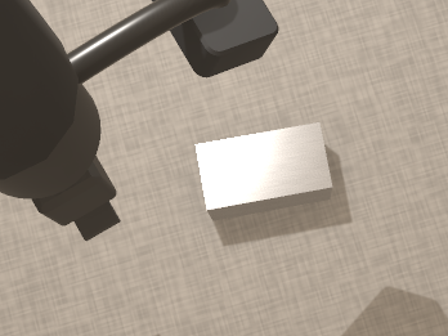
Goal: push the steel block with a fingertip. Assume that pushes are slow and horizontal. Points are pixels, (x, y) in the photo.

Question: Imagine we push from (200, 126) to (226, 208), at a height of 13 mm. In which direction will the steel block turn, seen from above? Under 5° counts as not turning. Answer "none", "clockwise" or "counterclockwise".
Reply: counterclockwise
